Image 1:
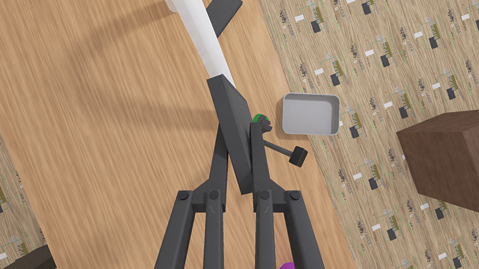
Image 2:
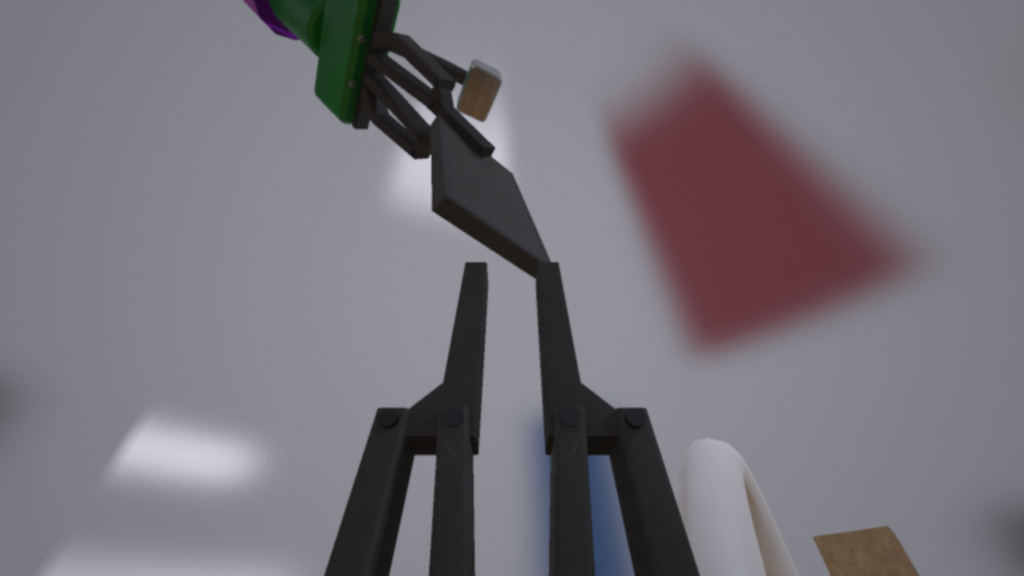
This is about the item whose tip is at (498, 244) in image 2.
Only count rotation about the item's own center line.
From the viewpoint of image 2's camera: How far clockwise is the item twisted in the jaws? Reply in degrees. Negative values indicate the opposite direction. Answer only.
17.0

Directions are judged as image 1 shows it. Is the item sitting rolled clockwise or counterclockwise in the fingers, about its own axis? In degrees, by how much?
17.0° counterclockwise

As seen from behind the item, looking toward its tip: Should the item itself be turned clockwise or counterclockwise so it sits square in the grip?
clockwise
